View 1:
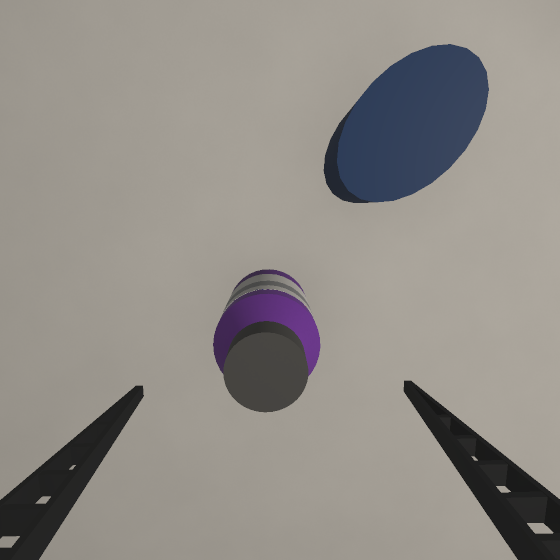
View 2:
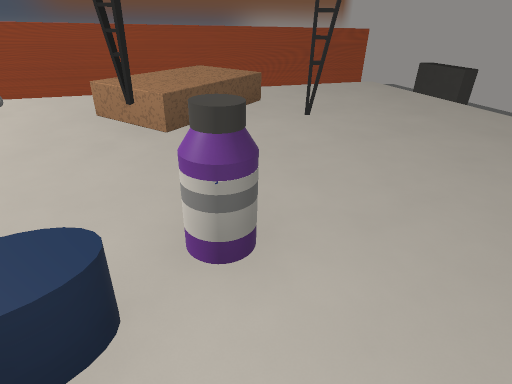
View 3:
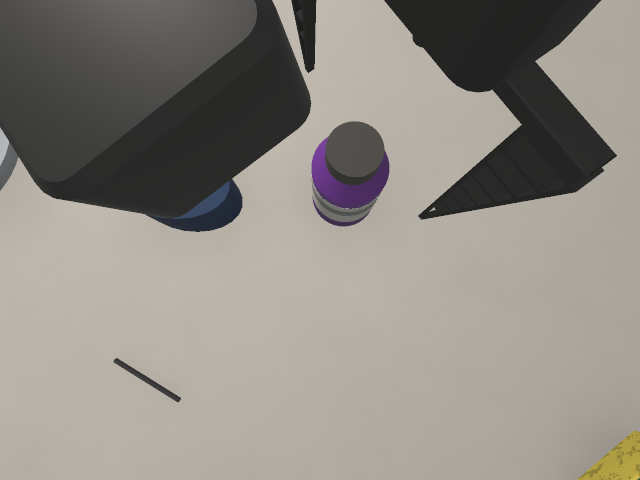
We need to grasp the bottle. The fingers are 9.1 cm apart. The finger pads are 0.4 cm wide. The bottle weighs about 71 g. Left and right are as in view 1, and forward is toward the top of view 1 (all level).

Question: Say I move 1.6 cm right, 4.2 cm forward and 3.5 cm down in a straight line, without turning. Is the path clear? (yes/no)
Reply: yes
